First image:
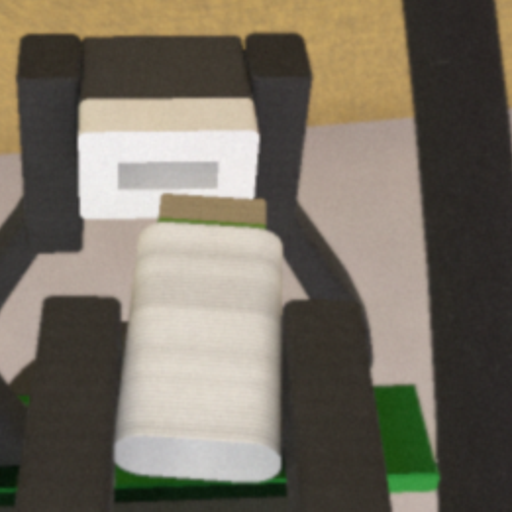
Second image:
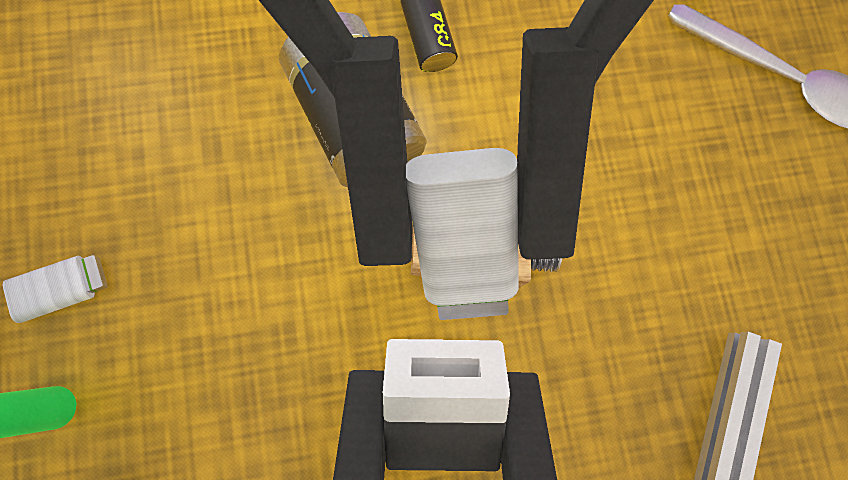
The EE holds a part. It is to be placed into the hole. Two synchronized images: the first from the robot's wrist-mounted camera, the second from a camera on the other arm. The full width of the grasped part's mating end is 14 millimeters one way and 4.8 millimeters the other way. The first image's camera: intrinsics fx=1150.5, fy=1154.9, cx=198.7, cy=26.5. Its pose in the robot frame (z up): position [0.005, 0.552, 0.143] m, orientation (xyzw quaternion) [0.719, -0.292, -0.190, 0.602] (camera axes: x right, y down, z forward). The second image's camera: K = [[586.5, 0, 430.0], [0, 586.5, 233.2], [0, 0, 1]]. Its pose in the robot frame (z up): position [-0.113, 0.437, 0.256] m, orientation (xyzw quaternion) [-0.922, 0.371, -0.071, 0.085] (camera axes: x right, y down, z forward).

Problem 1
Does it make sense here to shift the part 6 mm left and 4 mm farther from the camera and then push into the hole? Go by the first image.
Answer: No. Tilt the part's back end 8° right and 7° closer to the camera, pivoting on its tip. Then make that move, and guide it straight in.
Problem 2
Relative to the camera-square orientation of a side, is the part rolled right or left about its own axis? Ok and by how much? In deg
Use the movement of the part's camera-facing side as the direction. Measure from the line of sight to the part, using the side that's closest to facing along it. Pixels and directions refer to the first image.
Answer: 0°
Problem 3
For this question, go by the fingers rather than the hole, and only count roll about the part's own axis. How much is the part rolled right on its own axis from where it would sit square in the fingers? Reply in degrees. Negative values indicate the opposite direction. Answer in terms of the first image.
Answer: 0
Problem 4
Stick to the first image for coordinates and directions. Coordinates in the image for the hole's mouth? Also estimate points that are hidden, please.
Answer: (168, 175)
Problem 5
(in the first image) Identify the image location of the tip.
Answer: (212, 207)
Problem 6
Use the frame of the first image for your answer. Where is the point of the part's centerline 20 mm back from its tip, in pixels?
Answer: (204, 336)
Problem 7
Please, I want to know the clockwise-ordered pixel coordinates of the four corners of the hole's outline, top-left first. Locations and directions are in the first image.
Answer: (117, 162), (219, 161), (217, 189), (117, 190)
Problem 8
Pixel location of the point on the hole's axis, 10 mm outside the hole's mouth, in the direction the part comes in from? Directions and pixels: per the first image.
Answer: (171, 224)
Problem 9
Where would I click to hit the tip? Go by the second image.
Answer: (473, 308)
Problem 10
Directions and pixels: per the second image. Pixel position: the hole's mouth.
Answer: (445, 367)
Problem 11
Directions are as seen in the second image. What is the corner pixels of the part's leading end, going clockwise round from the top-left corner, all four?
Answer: (440, 303), (504, 297), (506, 314), (441, 320)
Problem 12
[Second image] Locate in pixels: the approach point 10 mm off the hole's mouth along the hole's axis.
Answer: (447, 331)
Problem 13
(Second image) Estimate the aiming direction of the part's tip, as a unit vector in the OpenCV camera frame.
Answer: [0.11, 0.75, 0.66]
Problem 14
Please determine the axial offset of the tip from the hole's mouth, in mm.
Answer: 12
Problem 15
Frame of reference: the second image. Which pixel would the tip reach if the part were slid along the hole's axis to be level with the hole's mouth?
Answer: (469, 350)
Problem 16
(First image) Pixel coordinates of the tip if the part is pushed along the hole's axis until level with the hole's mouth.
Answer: (206, 149)
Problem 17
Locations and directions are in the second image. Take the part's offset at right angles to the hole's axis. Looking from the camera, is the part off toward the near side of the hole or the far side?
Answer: Far side
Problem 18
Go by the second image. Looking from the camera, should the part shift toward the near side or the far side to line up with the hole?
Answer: Near side
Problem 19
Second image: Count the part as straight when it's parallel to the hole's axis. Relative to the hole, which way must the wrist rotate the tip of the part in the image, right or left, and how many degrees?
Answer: Left, 6 degrees
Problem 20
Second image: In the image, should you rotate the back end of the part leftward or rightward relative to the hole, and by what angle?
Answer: Rightward, 6°
